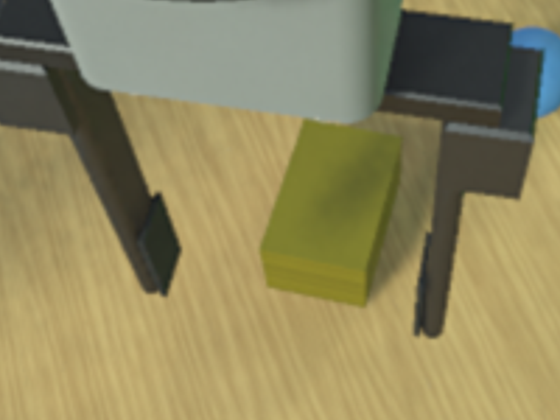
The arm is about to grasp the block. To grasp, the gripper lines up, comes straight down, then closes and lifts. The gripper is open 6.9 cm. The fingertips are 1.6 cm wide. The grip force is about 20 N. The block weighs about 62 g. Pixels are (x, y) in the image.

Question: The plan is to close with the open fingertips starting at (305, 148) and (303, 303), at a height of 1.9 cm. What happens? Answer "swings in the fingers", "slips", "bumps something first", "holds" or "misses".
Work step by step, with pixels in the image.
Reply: Way in: a finger hits the block at (299, 133).
Answer: bumps something first
